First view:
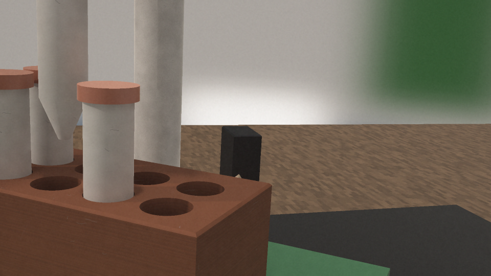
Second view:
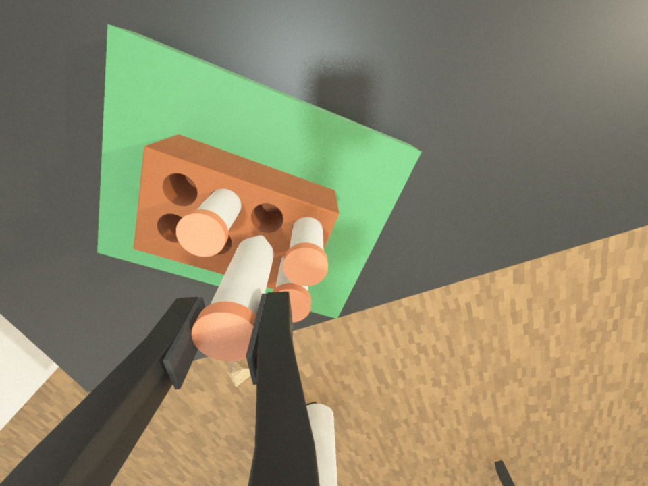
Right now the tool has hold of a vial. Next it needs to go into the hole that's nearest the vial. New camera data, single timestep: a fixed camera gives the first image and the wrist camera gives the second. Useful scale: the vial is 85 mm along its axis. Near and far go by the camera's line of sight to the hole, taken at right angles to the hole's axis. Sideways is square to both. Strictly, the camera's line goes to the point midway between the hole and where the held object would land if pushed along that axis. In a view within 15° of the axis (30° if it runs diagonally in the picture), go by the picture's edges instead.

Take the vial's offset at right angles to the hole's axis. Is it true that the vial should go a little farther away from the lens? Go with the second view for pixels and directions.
No
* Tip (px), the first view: [64, 138]
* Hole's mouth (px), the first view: [56, 183]
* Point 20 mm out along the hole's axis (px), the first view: [55, 139]
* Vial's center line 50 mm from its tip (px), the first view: [62, 25]
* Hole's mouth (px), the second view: [267, 218]
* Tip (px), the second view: [260, 239]
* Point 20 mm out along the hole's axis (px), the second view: [262, 230]
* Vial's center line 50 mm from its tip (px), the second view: [244, 285]
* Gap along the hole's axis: 19.2 mm
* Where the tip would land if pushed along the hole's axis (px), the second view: [265, 226]
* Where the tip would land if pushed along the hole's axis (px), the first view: [65, 179]
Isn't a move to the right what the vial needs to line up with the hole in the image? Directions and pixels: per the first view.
No
